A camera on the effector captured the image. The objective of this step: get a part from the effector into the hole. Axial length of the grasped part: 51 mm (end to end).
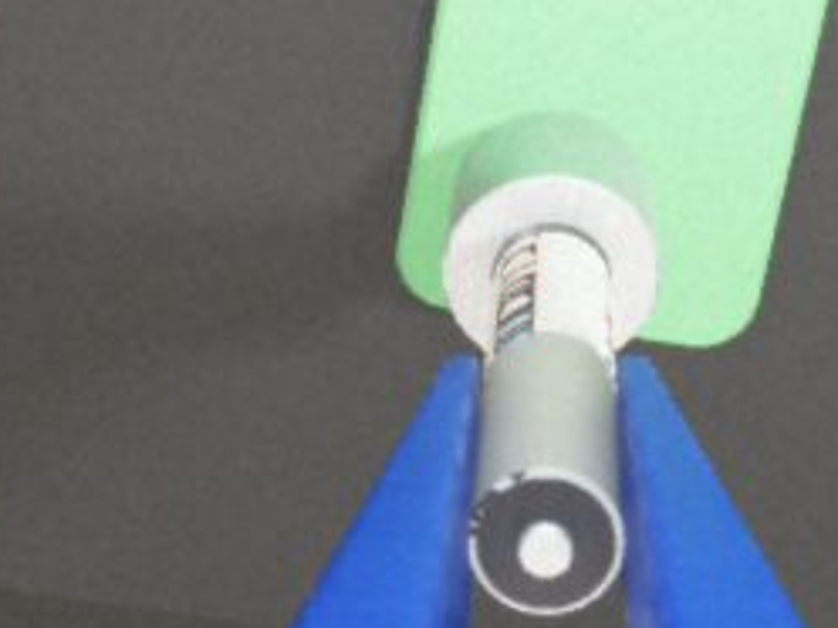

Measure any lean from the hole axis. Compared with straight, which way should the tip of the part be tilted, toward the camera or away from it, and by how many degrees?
Toward the camera, 7°

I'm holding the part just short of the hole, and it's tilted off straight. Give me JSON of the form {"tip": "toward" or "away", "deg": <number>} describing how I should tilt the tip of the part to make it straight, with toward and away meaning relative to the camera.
{"tip": "toward", "deg": 7}

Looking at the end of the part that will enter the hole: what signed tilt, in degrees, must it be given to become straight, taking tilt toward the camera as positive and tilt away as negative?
7°
